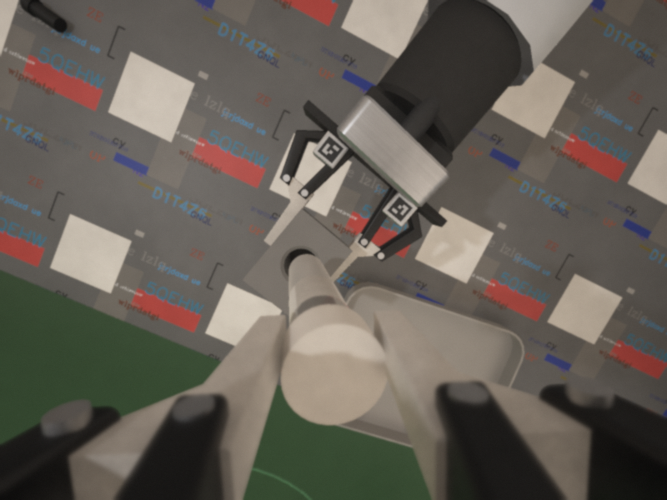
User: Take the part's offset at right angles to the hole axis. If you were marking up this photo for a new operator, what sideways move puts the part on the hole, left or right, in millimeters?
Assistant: Left, 4.3 mm
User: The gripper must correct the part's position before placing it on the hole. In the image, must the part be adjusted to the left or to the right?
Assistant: To the left
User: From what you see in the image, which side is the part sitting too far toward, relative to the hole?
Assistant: The right
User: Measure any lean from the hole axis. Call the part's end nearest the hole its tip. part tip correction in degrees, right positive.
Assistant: 5
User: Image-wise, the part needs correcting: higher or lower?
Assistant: Lower
